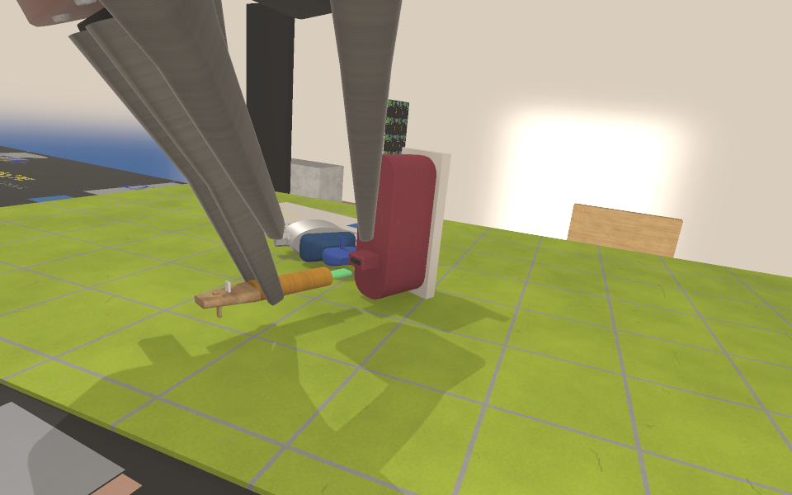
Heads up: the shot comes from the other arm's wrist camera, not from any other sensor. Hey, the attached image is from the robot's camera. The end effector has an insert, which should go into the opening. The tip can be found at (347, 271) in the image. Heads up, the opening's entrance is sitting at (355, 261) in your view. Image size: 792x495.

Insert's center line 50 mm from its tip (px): (253, 291)
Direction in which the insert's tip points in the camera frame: [0.72, -0.13, 0.68]
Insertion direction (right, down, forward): [0.72, -0.13, 0.68]
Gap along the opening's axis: 2 mm
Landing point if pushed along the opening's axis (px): (351, 271)
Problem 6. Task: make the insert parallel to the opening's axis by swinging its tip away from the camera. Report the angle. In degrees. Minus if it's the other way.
0.0
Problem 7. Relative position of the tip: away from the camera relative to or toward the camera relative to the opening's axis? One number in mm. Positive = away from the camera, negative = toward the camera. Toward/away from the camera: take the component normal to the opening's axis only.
5
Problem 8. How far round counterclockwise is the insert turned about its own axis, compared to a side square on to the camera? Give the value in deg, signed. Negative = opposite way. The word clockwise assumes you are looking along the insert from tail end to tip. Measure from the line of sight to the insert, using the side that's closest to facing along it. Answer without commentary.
-21.7
